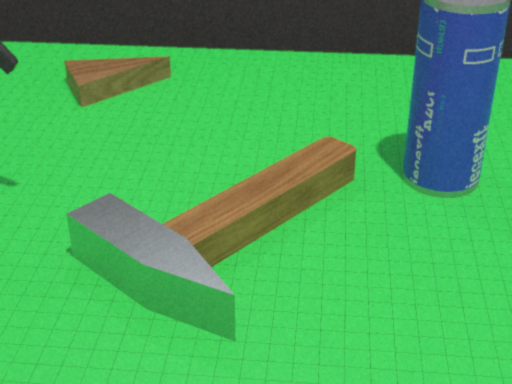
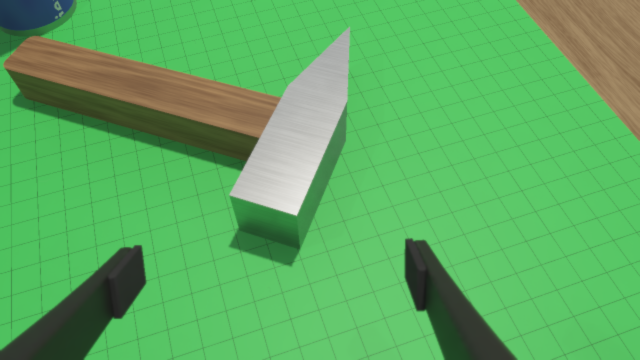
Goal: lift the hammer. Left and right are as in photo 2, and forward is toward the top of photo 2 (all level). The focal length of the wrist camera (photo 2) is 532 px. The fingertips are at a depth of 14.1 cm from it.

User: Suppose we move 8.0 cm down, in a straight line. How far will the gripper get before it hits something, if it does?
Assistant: All the way

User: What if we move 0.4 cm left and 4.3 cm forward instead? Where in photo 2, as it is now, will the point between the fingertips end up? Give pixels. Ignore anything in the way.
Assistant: (266, 135)

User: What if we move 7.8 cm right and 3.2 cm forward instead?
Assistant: (541, 160)

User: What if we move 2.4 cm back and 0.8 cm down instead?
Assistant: (272, 359)

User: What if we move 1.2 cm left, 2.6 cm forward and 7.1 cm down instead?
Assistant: (264, 281)

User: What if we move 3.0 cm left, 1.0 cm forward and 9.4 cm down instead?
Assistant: (223, 339)

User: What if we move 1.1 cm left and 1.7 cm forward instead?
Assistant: (239, 206)

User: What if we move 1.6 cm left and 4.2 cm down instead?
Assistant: (237, 317)
